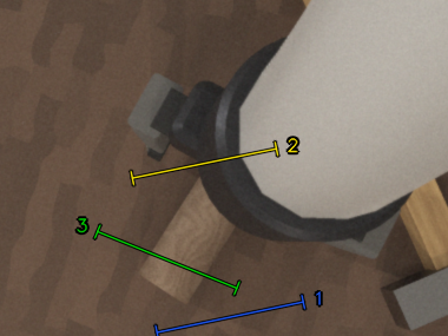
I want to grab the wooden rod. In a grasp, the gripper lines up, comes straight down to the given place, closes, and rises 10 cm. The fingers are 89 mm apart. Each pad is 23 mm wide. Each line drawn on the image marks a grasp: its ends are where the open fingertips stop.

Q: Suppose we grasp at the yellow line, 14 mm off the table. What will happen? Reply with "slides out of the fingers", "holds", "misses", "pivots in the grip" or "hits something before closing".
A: slides out of the fingers
